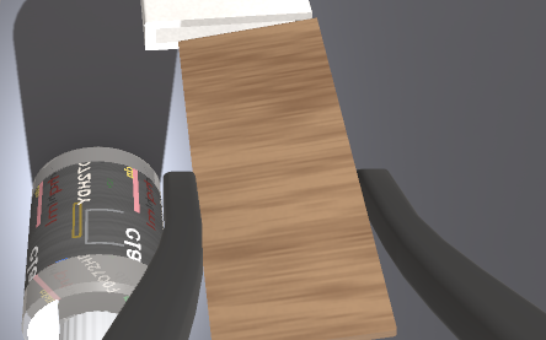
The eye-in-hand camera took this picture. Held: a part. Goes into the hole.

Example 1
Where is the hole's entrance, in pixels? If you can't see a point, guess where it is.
(228, 31)
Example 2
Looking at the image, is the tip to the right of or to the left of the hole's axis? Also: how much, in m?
0.0035 m right
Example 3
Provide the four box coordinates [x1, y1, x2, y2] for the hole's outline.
[155, 20, 301, 43]
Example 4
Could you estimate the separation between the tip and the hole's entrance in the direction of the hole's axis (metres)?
0.0004
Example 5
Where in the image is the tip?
(247, 33)
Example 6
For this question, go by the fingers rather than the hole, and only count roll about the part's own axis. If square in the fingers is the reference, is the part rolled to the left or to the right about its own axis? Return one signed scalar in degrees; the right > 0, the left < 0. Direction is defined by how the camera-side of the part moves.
-11
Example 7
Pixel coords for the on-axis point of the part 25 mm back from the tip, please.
(268, 149)
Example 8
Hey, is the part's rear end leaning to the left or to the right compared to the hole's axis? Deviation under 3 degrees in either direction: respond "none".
none
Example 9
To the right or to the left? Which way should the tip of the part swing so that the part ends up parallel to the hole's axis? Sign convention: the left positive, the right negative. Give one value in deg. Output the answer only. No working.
1
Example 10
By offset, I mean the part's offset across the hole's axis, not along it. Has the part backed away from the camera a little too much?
Yes
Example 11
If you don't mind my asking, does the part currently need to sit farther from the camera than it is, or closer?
closer
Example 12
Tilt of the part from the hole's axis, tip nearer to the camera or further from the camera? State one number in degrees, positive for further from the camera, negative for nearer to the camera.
-3
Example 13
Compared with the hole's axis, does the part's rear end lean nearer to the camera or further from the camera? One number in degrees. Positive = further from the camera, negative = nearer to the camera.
3
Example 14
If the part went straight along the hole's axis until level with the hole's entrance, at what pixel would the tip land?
(247, 31)
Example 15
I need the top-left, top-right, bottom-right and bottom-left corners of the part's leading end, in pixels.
(177, 40), (316, 16), (317, 26), (180, 49)
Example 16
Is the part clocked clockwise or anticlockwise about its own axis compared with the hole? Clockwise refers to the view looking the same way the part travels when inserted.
anticlockwise
